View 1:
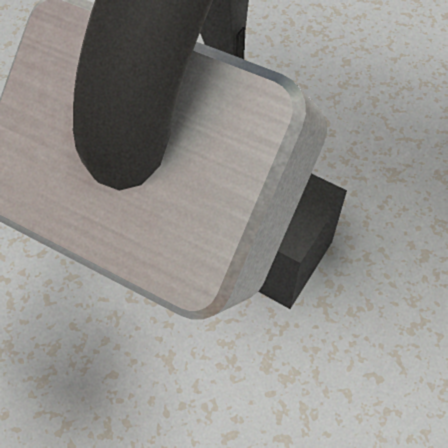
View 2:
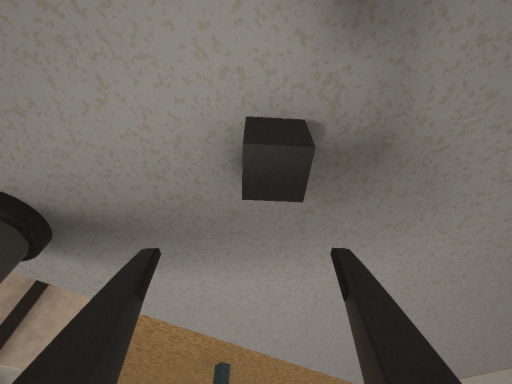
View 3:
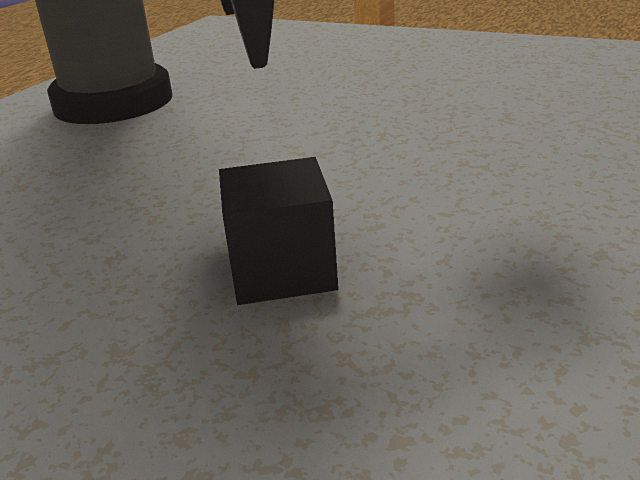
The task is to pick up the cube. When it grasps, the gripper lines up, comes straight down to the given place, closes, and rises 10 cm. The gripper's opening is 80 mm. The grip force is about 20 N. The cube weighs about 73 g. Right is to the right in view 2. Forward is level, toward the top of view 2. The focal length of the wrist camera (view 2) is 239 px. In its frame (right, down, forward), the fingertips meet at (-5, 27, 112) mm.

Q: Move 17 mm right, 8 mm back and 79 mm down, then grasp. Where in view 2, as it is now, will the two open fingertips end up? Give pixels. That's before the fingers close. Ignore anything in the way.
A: (219, 171) and (326, 171)

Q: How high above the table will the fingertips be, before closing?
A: 22 mm

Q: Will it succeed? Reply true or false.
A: true

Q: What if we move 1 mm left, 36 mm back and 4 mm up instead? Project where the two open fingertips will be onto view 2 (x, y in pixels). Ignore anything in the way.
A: (172, 297) and (318, 297)

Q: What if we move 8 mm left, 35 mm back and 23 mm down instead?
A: (173, 255) and (298, 255)

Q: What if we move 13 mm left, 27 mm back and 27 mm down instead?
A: (163, 241) and (290, 241)

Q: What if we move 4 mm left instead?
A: (152, 250) and (322, 250)

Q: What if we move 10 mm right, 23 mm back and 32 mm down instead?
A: (202, 232) and (328, 232)

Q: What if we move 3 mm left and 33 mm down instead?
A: (173, 204) and (311, 203)

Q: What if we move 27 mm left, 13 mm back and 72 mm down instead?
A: (159, 183) and (267, 182)

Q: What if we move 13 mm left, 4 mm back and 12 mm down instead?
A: (144, 237) and (299, 236)
